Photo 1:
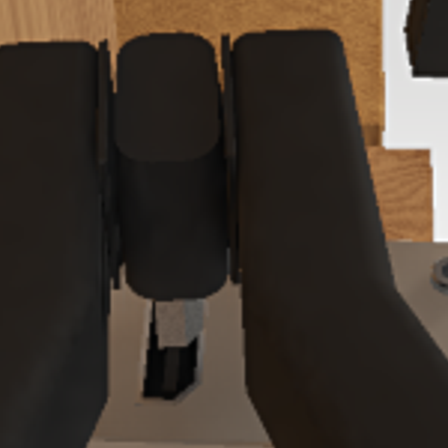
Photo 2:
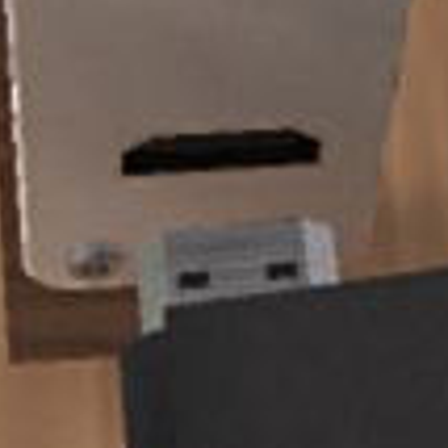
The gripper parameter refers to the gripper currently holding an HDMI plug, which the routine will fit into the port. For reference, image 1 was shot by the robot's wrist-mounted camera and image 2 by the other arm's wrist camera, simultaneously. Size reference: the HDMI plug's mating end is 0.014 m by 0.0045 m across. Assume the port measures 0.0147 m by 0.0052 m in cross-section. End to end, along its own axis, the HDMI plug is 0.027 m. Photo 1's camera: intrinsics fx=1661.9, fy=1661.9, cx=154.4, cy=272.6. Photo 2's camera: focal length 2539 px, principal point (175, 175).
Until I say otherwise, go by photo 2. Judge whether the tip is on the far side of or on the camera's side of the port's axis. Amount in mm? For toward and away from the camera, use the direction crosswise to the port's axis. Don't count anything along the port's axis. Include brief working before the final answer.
Photo 2: tip at (233, 238), port at (221, 151)
Photo 1: tip at (180, 291), port at (173, 341)
Let g be the gap along the axis, d the offset away from photo 2's camera, and s the offset to the right in photo 2
s ≈ 0.1 mm
In photo 2 it looks 6.3 mm out along the axis: 0.84 g + 0.54 d = 6.3
In photo 1 it looks 1.2 mm across the axis (right is positive): -1.0 d - 0.04 s = 1.2
Solving: g = 8.3 mm, d = -1.2 mm
=> camera's side, 1.2 mm
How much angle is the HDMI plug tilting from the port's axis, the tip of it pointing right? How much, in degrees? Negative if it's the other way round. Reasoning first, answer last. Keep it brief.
Tip at (233, 238)
10 mm back along its center line: (247, 363)
If it were straight, that would be at (247, 363)
The difference has a component of 0.0 px left
At about 14.5 px/mm, that's 0.0 / 14.5 = 0.0 mm
Its rear end leans asin(0.0 / 10) = 0° that way
=> 0
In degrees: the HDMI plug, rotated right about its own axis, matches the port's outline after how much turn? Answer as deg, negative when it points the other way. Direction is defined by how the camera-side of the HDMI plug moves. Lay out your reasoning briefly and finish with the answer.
Across its tip, its midline runs from (135, 249) to (331, 228)
Matched to the port, that would run from (134, 245) to (330, 232)
So it's rolled about 5° left
=> 5
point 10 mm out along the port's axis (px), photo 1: (168, 280)
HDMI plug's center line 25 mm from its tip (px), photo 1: (167, 112)
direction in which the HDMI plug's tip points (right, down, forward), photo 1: [0.06, 0.64, 0.77]
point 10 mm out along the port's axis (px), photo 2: (235, 269)
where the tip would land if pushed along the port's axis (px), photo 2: (222, 142)
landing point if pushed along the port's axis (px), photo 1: (184, 342)
